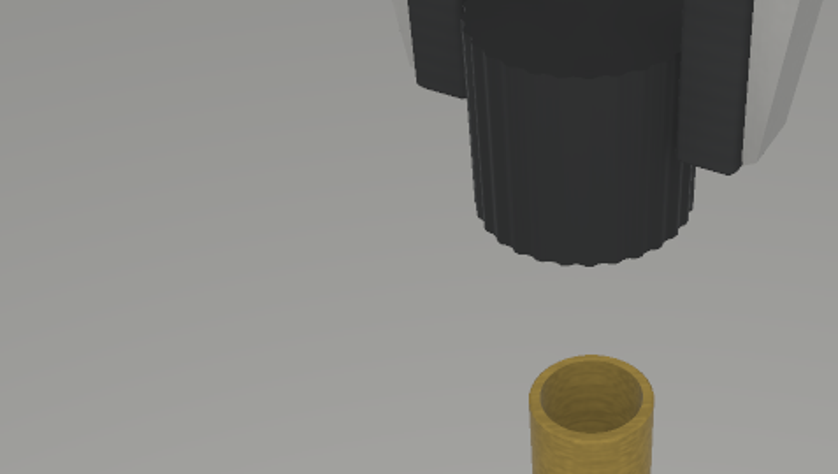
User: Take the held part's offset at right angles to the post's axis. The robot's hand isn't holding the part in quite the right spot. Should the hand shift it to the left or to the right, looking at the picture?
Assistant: It should shift it to the right.
